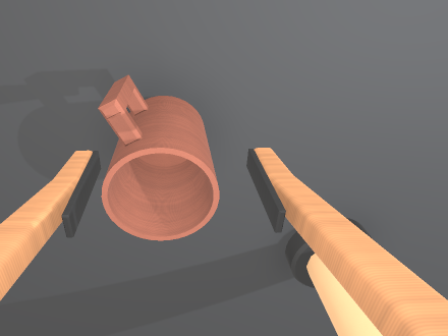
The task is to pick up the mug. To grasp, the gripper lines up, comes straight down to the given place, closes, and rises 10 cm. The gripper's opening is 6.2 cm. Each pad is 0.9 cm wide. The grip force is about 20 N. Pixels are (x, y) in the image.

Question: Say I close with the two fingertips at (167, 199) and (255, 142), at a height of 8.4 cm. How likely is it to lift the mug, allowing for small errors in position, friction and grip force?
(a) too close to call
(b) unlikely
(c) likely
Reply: a
